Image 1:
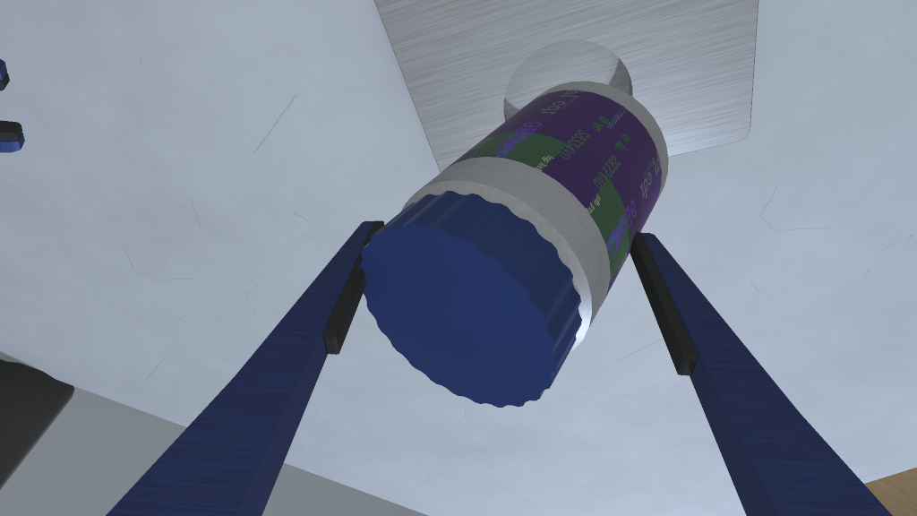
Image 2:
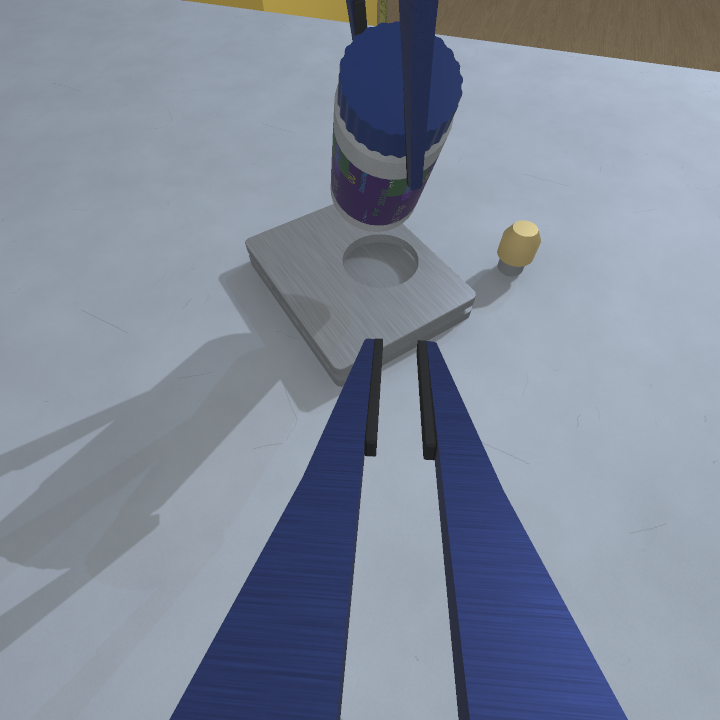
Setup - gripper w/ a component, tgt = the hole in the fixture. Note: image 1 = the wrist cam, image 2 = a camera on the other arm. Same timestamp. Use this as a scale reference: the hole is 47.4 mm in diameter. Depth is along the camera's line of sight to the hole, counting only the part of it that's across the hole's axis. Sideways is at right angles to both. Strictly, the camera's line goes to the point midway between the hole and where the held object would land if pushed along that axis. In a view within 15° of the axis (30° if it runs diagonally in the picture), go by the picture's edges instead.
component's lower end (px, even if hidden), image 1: (586, 158)
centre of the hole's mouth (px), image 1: (566, 105)
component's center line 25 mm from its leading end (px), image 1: (553, 197)
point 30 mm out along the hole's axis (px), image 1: (575, 143)
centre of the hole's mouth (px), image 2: (380, 259)
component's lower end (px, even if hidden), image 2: (374, 191)
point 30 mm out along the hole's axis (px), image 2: (382, 219)
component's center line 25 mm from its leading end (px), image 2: (380, 164)
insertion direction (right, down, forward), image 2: [0.01, 0.55, 0.84]
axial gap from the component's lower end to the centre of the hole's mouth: 48 mm
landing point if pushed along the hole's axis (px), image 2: (372, 260)
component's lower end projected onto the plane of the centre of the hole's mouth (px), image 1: (570, 93)

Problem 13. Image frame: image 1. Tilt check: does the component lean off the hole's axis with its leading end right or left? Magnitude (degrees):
25° right

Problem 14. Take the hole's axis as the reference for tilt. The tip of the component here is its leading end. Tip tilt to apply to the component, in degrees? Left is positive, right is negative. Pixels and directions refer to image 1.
+25°

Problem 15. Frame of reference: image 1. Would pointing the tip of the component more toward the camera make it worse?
No

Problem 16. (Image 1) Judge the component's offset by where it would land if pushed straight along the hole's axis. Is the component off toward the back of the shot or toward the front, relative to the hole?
Toward the front
